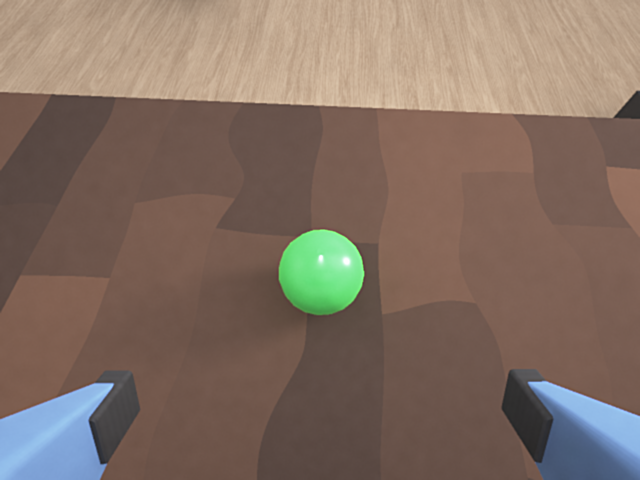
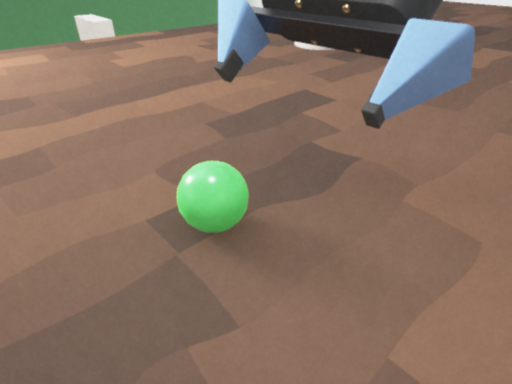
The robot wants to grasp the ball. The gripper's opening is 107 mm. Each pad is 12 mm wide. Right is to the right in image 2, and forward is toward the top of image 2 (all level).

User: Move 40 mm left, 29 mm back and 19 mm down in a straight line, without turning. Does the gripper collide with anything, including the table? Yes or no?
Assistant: No
